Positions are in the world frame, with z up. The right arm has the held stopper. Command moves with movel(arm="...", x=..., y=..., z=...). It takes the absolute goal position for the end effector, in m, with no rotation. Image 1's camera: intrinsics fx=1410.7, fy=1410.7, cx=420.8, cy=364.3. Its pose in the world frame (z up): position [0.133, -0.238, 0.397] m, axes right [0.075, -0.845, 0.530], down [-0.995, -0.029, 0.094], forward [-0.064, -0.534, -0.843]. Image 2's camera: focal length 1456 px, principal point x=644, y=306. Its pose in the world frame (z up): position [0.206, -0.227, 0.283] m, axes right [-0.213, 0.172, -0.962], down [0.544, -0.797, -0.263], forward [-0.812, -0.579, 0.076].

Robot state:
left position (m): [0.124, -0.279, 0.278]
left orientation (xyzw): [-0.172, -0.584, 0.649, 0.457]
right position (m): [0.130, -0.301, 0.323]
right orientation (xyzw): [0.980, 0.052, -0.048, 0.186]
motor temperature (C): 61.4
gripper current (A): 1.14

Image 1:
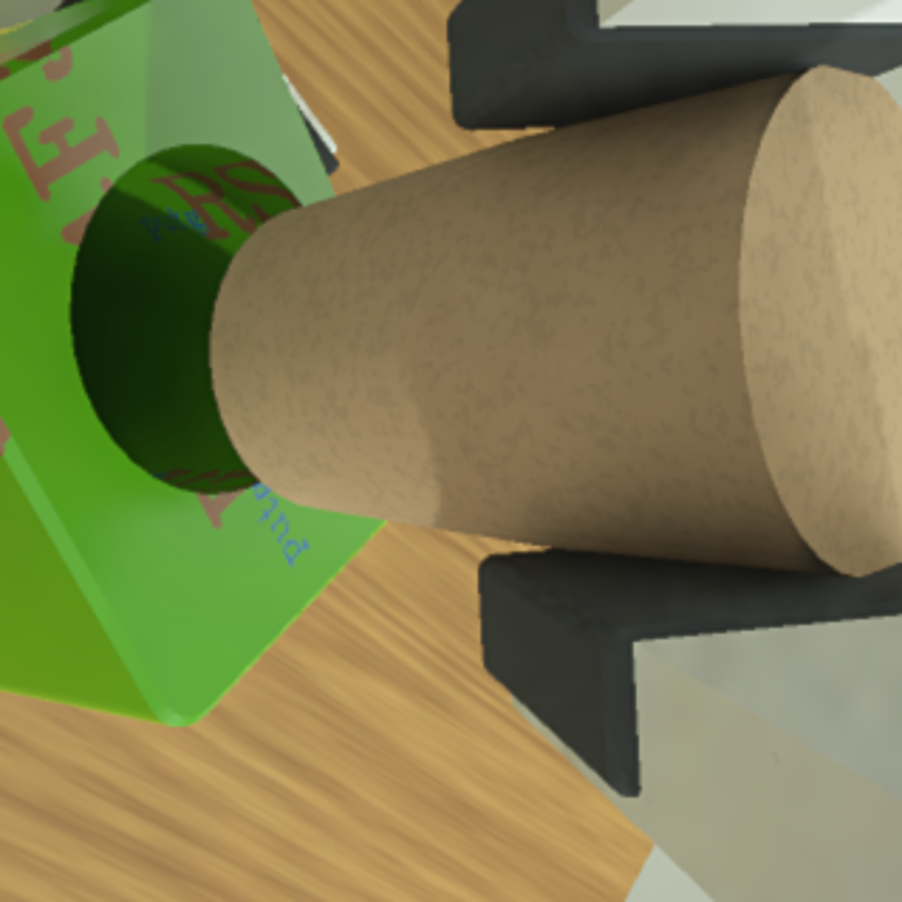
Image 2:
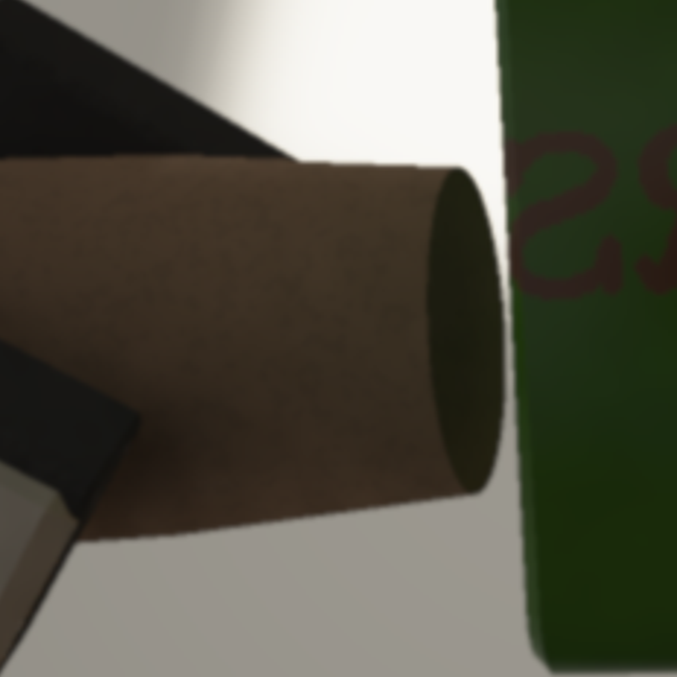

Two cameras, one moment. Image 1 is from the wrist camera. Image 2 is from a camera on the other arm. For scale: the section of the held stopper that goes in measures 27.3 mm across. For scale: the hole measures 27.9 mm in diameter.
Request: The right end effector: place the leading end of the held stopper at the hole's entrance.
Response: movel(arm="right", x=0.132, y=-0.295, z=0.315)
